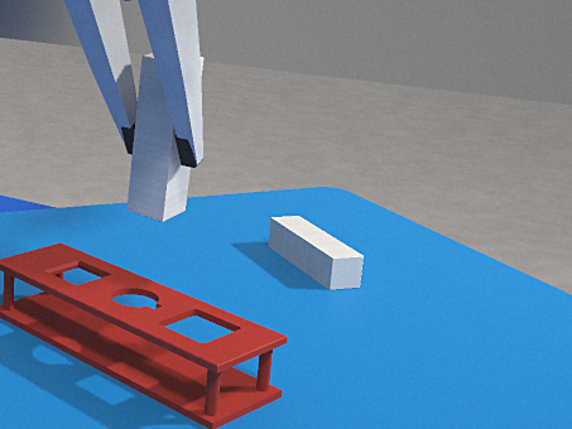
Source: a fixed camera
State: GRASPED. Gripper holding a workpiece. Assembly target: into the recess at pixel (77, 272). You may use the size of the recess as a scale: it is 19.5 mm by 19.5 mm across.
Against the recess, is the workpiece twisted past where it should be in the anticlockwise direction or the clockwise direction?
anticlockwise

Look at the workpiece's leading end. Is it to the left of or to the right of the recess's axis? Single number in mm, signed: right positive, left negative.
33

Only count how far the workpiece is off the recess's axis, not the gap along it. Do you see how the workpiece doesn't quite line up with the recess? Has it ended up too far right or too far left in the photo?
It's ended up too far right.

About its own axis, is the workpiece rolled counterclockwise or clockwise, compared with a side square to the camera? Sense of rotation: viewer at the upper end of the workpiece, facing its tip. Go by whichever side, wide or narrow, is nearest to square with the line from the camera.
Clockwise

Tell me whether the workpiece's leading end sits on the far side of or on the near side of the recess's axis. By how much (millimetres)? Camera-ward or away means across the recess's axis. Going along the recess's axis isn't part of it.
Near side, 30 mm

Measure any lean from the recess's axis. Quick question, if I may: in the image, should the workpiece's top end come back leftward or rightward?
It should come back 2° leftward.

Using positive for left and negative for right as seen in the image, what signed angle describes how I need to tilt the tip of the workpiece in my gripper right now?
-2°

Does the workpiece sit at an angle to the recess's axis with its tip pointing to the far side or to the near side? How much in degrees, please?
Far side, 5°

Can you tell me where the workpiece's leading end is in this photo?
[156, 210]

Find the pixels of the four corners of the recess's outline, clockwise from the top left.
[47, 270], [78, 261], [107, 274], [76, 283]

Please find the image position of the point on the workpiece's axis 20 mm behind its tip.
[161, 165]

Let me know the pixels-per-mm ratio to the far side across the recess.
0.8

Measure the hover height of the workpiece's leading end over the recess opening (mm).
42 mm

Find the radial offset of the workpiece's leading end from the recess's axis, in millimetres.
44 mm
